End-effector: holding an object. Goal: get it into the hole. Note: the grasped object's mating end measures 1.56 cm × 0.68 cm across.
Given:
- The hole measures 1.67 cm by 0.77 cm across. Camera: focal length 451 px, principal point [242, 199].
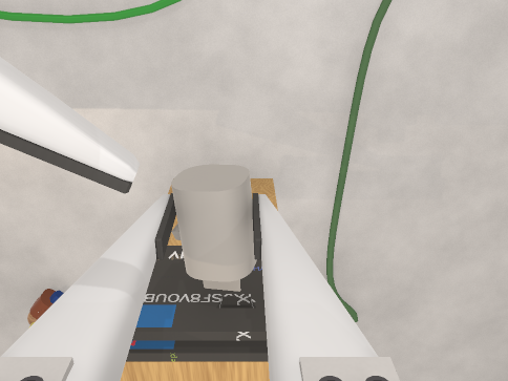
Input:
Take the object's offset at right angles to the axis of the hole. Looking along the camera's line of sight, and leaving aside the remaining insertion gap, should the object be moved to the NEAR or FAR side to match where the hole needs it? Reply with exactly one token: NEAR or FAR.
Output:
FAR
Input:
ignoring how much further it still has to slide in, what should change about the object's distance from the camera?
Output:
make it farther
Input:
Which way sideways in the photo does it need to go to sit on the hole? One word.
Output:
right
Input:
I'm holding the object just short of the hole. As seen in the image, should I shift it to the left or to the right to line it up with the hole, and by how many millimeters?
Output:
To the right, 5 mm
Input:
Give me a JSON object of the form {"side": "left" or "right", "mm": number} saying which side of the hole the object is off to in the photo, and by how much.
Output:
{"side": "left", "mm": 5}
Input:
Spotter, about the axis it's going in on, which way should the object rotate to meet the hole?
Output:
Counterclockwise
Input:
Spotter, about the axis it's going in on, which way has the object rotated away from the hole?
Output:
Clockwise
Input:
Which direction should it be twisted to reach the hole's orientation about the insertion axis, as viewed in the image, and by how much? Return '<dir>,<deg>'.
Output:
counterclockwise,15
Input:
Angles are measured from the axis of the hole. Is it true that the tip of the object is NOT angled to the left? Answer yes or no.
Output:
yes
